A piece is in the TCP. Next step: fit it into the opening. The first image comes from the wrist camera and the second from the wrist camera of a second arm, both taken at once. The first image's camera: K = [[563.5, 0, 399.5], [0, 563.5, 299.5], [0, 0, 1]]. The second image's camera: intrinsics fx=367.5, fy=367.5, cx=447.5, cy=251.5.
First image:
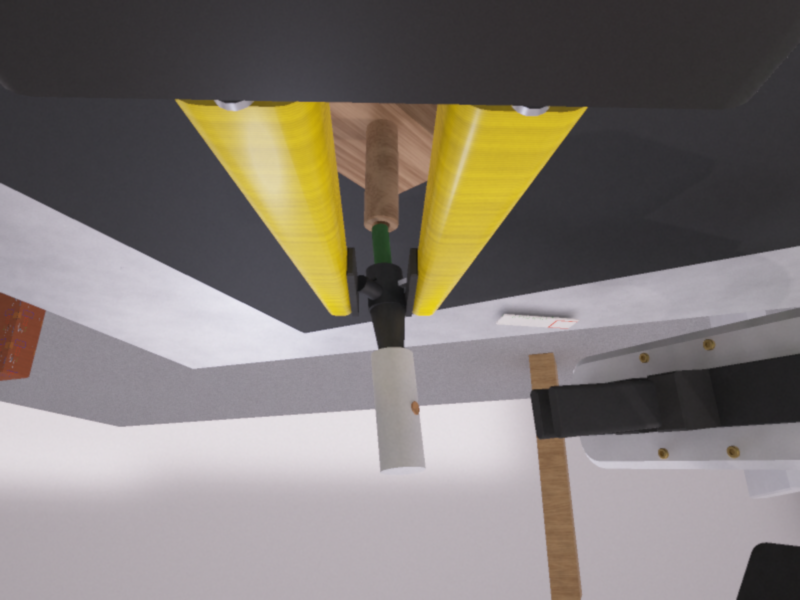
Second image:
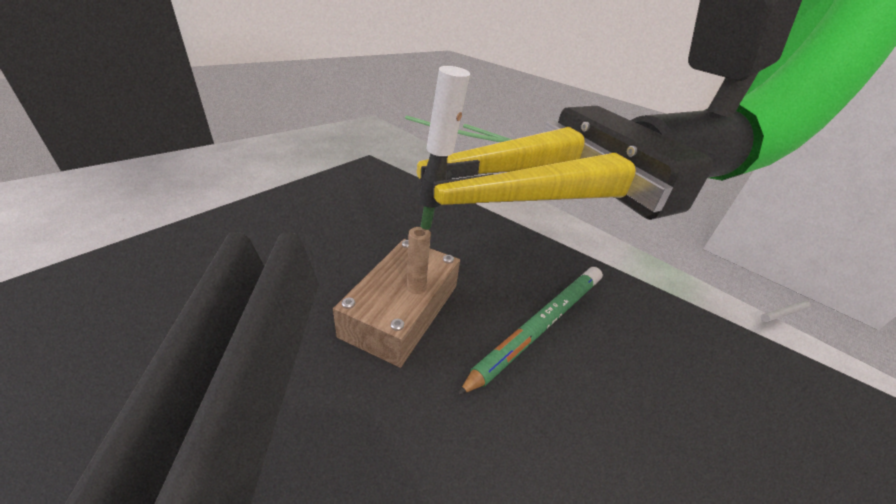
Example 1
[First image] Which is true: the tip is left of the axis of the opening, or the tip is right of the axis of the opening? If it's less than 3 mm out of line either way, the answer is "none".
none
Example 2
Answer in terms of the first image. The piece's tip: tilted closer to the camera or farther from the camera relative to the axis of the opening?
farther
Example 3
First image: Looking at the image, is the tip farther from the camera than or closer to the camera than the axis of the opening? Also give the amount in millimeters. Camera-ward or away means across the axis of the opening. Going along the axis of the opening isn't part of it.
closer, 3.1 mm
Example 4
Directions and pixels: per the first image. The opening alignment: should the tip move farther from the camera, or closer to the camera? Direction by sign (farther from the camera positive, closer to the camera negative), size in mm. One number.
3.1
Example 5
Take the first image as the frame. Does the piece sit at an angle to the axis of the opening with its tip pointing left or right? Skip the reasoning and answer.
left
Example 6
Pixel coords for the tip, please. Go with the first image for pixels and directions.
[379, 228]
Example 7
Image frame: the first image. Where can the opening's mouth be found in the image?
[381, 225]
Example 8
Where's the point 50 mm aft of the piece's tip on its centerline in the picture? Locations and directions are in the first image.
[395, 388]
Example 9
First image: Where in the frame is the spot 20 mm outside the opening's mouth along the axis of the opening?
[380, 285]
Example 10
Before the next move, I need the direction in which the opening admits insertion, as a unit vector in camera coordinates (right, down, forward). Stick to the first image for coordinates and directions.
[0.00, -0.93, 0.38]
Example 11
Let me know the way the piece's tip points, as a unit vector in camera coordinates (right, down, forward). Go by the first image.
[-0.10, -0.90, 0.43]
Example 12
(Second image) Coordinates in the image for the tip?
[425, 226]
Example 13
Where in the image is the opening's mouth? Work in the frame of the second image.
[419, 232]
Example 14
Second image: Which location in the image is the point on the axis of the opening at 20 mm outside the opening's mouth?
[421, 196]
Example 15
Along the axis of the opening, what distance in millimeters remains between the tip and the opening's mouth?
2.7 mm
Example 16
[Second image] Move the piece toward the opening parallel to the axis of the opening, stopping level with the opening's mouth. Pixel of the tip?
[425, 231]
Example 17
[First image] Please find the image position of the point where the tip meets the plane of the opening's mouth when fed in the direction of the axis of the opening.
[379, 220]
